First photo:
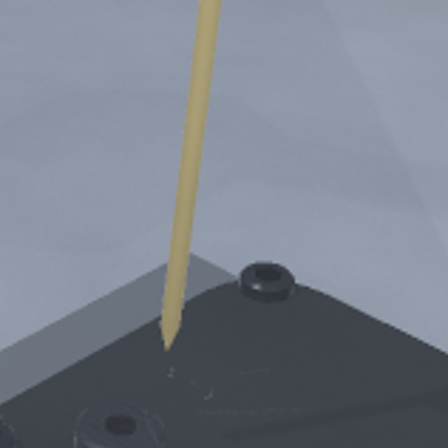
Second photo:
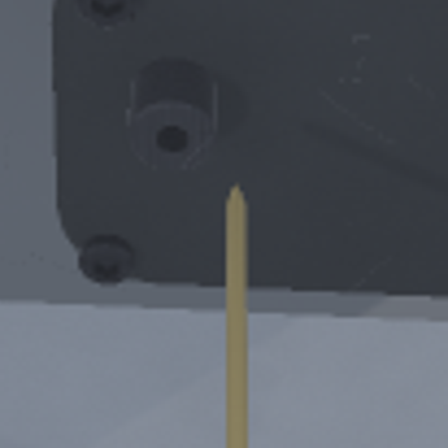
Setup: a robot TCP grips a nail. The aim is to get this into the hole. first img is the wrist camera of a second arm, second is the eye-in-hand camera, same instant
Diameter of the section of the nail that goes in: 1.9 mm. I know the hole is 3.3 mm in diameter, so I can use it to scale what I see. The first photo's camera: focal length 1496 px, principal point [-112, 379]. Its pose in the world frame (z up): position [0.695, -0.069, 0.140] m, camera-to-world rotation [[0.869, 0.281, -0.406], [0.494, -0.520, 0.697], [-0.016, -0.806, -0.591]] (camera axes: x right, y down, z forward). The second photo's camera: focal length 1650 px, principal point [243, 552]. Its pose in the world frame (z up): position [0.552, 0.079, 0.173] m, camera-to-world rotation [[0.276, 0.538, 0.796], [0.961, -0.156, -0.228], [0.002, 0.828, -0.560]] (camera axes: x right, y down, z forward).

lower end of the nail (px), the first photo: [167, 348]
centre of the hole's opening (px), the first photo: [120, 425]
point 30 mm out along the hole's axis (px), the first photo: [147, 149]
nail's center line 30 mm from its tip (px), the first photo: [202, 61]
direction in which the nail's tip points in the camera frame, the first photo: [0.01, 0.81, 0.59]
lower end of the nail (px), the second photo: [235, 185]
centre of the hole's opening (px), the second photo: [172, 139]
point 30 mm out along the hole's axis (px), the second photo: [165, 375]
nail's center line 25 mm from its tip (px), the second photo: [237, 388]
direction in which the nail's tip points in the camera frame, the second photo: [-0.01, -0.83, 0.56]
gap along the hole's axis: 0.0061 m
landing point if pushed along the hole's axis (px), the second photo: [235, 141]
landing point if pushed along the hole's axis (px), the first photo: [161, 399]
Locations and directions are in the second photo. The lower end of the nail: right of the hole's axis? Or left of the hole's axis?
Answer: right
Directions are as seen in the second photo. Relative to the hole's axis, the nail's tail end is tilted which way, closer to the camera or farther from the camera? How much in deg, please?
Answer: 0 deg
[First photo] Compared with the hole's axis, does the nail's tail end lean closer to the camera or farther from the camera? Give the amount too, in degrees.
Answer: 0 deg
